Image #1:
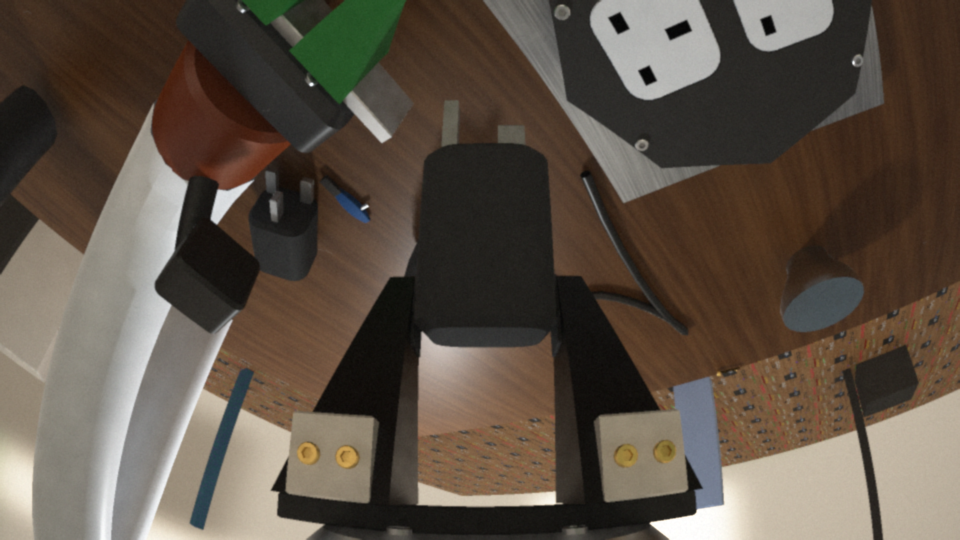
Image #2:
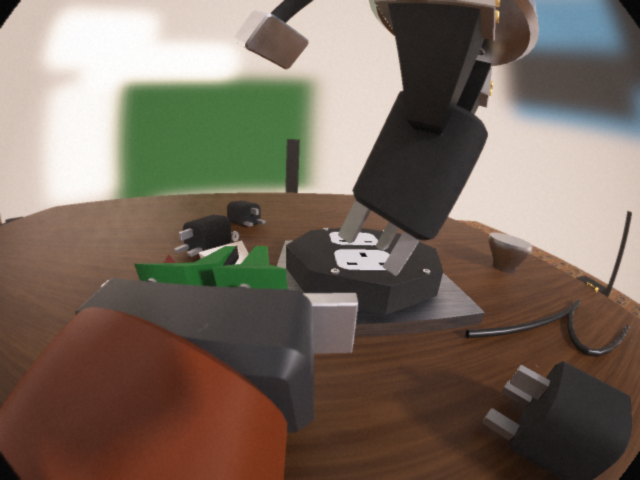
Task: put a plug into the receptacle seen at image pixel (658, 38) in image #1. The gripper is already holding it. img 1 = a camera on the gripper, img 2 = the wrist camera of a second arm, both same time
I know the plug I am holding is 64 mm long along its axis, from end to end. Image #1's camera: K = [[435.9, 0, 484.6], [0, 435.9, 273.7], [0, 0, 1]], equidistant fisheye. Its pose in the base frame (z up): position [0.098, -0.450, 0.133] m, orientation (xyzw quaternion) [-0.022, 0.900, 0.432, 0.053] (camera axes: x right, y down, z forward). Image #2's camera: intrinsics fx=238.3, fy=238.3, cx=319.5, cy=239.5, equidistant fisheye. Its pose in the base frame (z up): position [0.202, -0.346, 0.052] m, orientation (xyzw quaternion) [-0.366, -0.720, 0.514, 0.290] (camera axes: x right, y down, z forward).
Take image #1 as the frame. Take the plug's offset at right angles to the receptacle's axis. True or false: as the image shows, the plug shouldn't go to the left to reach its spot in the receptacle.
True
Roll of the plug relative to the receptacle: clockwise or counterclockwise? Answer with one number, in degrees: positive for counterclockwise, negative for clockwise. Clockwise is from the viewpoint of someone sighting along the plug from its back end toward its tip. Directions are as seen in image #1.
-36.8
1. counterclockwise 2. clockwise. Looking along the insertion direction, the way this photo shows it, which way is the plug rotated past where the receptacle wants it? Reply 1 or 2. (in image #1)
2
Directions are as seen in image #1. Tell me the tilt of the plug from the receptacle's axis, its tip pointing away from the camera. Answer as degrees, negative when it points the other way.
-22.2
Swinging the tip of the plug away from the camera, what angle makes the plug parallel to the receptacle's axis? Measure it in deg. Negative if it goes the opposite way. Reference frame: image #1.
22.2
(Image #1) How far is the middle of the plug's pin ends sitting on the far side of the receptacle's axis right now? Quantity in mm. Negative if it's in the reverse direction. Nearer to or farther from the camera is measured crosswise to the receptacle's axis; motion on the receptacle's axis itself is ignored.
13
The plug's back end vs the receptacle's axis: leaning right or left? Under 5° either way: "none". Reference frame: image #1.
none
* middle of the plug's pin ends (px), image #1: (486, 128)
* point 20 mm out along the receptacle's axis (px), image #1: (673, 62)
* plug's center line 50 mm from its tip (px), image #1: (486, 285)
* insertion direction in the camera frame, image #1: [0.11, -0.78, 0.62]
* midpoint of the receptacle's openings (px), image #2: (365, 258)
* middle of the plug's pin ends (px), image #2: (375, 250)
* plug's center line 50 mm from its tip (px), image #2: (432, 144)
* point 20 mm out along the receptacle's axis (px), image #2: (368, 230)
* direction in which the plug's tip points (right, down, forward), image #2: [-0.40, 0.83, 0.39]
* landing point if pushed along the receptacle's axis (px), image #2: (367, 305)
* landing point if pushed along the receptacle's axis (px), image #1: (495, 88)
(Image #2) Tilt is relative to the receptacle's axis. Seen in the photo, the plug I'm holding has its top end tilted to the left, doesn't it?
No
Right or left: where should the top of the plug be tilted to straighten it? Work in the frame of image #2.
left
